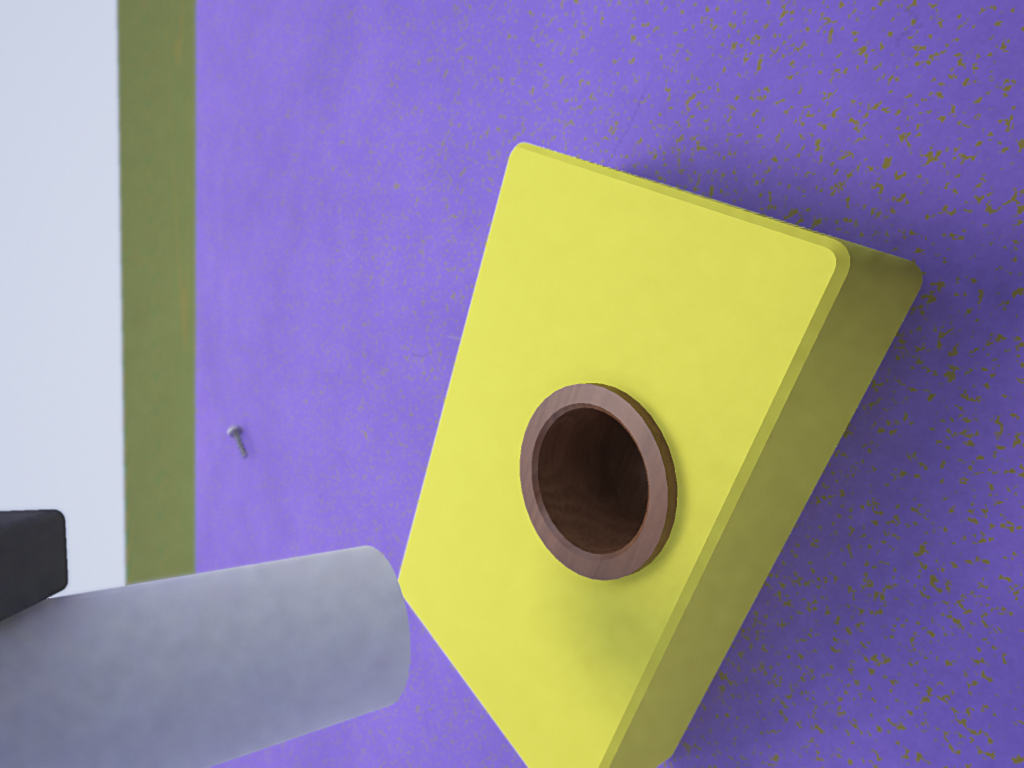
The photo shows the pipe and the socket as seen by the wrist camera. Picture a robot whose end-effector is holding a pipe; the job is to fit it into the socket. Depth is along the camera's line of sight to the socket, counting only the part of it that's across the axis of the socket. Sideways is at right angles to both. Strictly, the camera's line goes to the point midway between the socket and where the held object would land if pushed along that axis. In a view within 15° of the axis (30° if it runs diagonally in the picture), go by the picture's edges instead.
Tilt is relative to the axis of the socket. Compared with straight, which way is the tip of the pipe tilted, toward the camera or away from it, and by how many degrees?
Toward the camera, 2.5°
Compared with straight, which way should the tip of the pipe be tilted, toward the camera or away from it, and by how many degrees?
Away from the camera, 2.5°
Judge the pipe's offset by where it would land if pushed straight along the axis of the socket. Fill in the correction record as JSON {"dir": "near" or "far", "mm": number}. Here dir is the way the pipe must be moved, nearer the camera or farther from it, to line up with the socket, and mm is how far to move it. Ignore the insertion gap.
{"dir": "near", "mm": 25}
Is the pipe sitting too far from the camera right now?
Yes
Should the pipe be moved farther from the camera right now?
No
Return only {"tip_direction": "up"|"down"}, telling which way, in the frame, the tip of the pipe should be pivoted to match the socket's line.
{"tip_direction": "up"}
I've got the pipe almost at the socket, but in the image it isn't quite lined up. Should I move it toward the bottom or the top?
top
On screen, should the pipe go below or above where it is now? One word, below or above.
above
